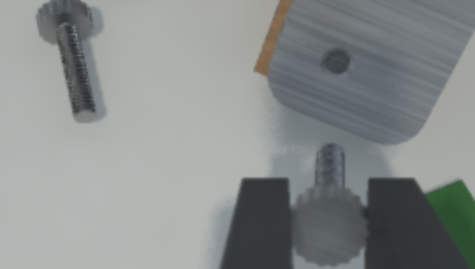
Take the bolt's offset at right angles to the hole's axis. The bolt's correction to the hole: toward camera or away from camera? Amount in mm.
Toward camera, 6 mm.

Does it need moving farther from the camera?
No.

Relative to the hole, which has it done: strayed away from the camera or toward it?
away
